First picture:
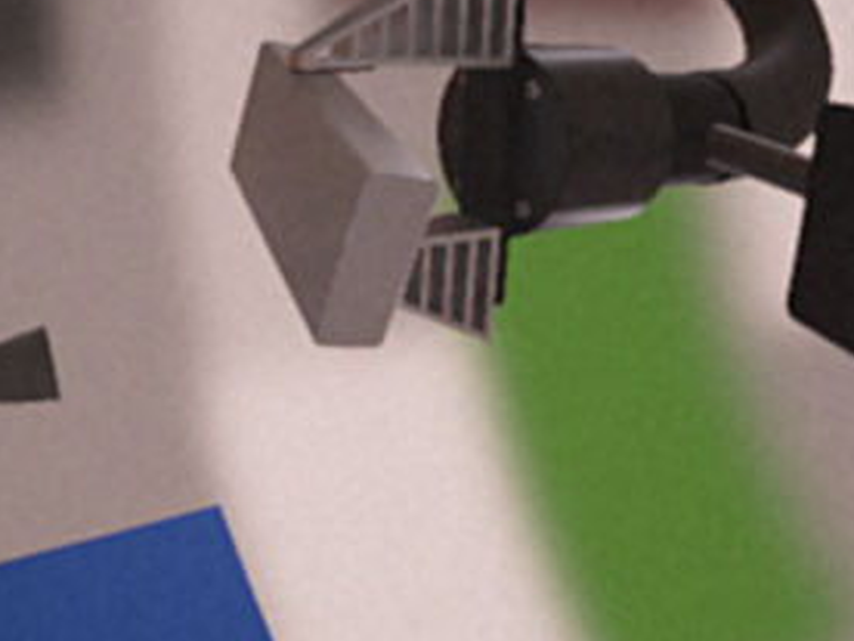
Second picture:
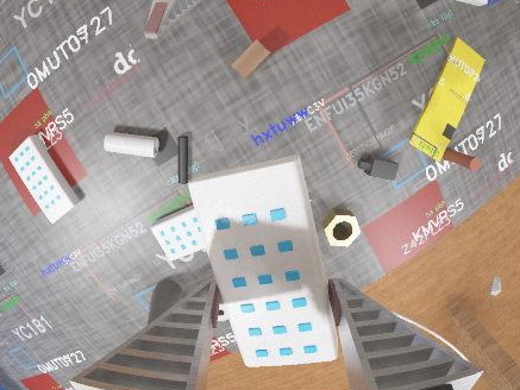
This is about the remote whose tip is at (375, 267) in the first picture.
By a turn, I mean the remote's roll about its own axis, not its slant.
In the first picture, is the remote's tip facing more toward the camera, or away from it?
toward

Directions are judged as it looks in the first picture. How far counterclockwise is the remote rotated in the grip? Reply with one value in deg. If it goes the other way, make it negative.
-11
